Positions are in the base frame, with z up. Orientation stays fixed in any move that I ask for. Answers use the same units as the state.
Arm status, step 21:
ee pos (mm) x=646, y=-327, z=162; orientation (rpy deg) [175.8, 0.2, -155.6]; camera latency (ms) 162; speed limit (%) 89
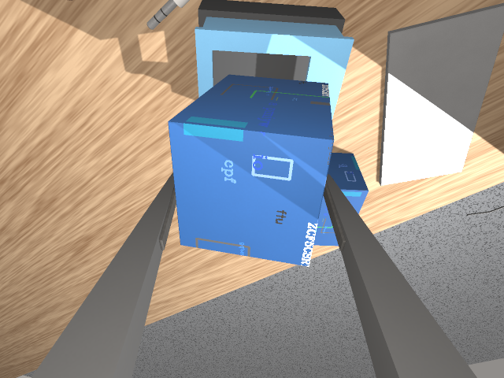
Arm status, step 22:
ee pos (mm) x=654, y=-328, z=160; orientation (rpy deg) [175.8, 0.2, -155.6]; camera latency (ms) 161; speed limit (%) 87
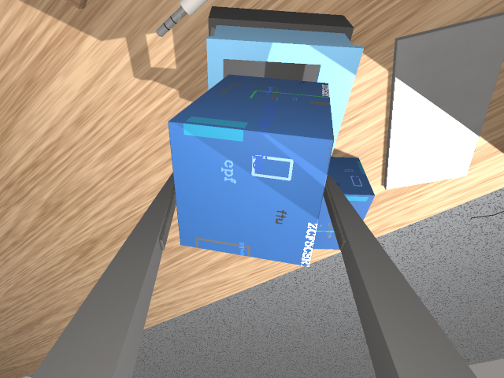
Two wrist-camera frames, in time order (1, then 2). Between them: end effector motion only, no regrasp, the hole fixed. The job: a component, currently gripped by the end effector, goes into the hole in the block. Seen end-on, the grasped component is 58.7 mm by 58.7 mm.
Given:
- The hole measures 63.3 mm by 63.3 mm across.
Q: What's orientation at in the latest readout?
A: [175.8, 0.2, -155.6]
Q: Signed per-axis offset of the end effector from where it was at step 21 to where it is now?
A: x=8, y=-1, z=-2
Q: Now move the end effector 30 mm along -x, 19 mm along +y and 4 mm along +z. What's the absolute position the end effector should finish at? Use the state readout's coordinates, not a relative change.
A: x=624, y=-309, z=164
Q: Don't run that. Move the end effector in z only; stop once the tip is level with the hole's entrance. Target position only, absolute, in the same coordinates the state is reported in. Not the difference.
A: x=654, y=-328, z=130
